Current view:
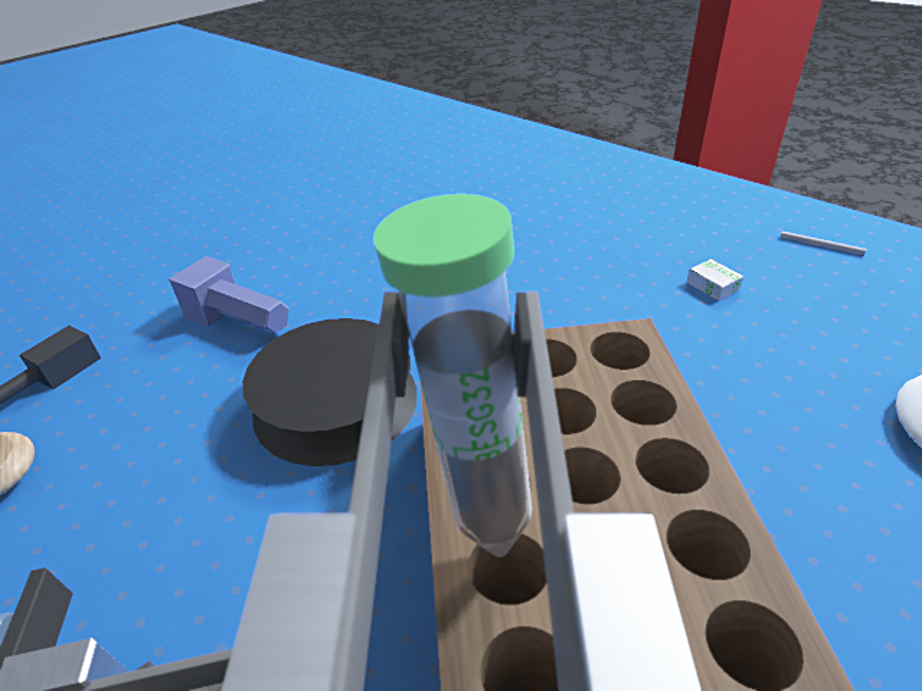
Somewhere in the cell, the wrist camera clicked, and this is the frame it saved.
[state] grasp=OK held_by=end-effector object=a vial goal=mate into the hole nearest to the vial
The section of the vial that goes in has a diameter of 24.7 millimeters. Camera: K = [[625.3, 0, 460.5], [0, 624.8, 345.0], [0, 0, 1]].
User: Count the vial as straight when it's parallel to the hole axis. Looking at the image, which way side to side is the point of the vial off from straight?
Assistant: Right
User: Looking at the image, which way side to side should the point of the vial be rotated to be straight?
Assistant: Left
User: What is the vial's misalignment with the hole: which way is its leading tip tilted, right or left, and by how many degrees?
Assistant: Right, 5 degrees
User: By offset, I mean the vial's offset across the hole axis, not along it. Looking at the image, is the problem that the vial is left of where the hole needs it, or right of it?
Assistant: It's left of it.
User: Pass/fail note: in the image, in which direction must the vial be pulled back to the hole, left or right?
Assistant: Right
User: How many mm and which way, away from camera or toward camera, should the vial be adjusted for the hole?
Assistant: 4.4 mm toward the camera.
